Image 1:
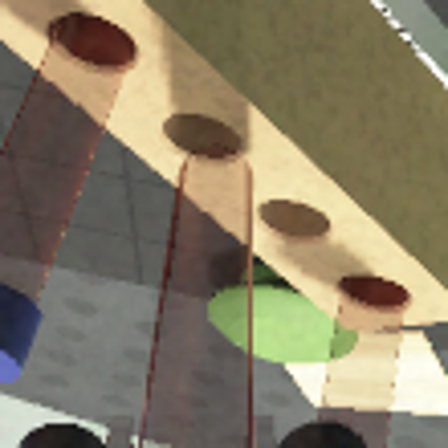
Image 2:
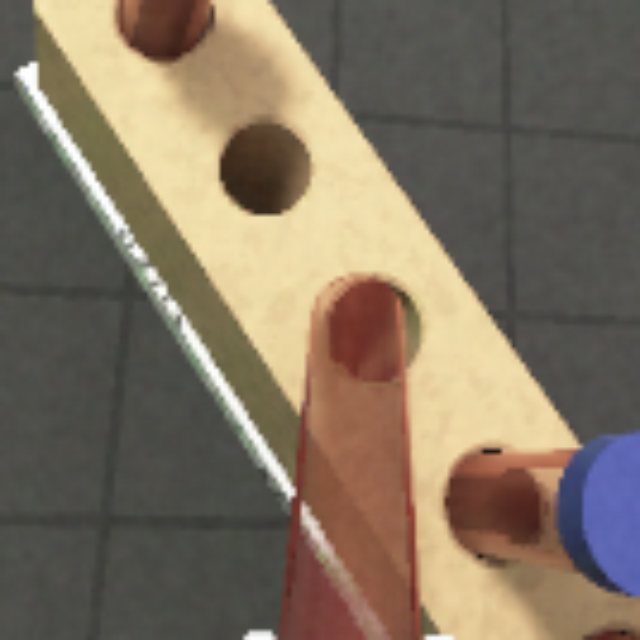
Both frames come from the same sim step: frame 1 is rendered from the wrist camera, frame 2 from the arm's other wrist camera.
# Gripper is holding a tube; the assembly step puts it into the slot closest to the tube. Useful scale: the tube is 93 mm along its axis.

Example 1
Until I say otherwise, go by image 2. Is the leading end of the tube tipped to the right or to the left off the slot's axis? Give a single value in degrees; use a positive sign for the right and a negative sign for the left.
+11

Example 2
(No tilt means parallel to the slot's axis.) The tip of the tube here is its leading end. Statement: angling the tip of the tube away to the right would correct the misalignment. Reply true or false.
false

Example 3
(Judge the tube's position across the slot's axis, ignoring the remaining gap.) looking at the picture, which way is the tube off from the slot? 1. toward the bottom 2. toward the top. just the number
2

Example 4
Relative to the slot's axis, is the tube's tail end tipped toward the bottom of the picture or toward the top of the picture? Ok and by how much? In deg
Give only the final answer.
Down, 33 degrees

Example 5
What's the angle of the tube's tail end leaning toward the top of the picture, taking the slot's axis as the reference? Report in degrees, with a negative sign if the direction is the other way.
-33
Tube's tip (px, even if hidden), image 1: [215, 177]
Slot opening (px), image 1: [200, 139]
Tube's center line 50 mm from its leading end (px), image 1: [201, 360]
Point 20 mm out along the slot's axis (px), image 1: [168, 243]
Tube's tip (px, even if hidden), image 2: [357, 315]
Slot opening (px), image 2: [377, 330]
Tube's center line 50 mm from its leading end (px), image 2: [352, 552]
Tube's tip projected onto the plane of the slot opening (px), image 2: [348, 320]
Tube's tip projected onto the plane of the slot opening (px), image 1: [224, 148]

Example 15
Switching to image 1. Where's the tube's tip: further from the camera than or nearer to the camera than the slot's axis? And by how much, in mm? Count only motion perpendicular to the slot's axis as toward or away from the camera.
0 mm
